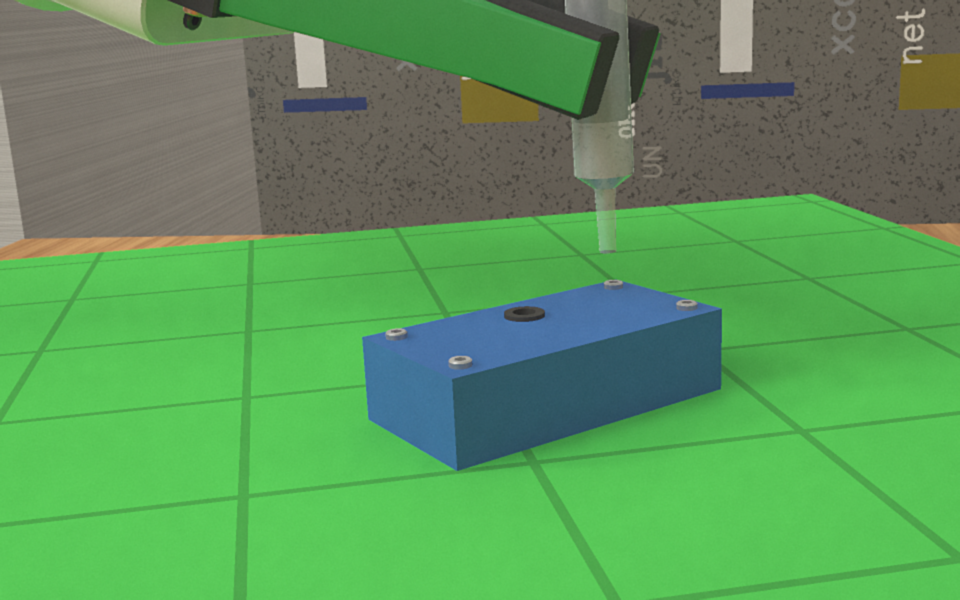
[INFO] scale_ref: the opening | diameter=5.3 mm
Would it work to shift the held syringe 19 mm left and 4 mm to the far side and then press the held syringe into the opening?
Yes. It's already straight, so go ahead.
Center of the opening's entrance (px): (524, 311)
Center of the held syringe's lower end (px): (608, 251)
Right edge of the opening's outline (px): (536, 311)
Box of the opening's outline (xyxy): [512, 308, 536, 315]
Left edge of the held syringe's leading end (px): (599, 252)
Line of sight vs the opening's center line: 74°
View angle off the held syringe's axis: 78°
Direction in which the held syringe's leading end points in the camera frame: [0.08, 0.96, 0.25]
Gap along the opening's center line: 14 mm
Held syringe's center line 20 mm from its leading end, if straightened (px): (606, 159)
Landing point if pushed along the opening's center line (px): (609, 314)
